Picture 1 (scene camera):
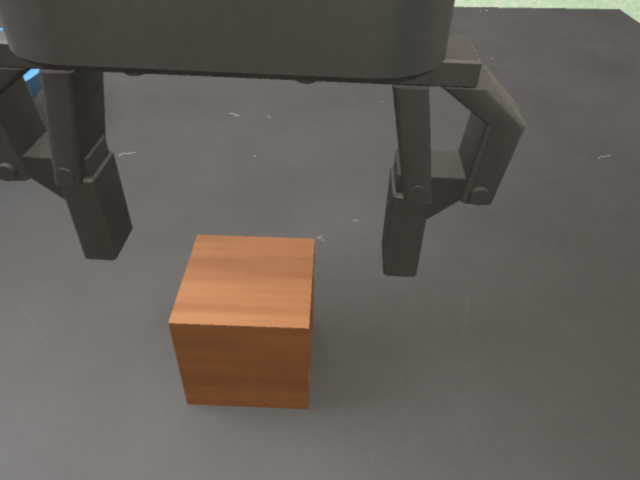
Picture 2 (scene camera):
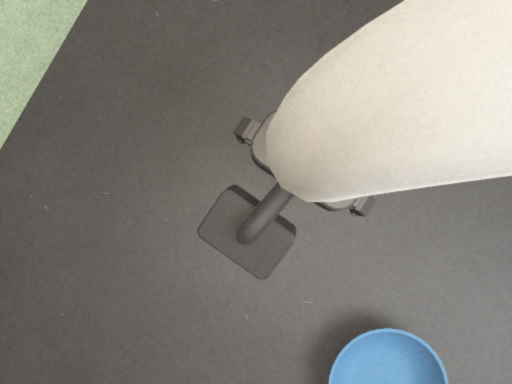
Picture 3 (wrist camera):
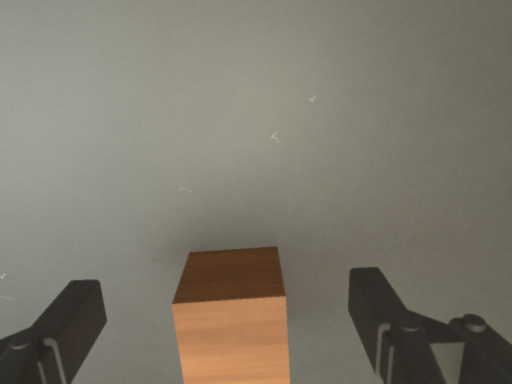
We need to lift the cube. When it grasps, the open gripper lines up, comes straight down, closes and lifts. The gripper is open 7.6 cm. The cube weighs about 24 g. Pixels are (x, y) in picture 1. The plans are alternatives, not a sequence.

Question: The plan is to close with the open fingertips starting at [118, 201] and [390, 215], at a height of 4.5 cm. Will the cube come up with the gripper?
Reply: No

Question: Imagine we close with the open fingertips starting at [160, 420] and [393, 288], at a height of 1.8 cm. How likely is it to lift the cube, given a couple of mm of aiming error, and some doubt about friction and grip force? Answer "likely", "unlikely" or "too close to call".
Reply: unlikely

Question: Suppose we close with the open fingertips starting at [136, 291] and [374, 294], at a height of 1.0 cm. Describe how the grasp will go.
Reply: It's held firmly, and lifts cleanly.

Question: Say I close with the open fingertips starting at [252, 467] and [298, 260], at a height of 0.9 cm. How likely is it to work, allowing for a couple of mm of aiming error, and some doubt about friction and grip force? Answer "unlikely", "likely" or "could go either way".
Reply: likely

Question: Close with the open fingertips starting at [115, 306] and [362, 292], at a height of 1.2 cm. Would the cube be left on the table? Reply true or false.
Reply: false

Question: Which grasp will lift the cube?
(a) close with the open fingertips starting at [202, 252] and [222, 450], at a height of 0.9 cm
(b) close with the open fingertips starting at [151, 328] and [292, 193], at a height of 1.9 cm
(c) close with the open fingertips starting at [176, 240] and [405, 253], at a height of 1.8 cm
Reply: (a)
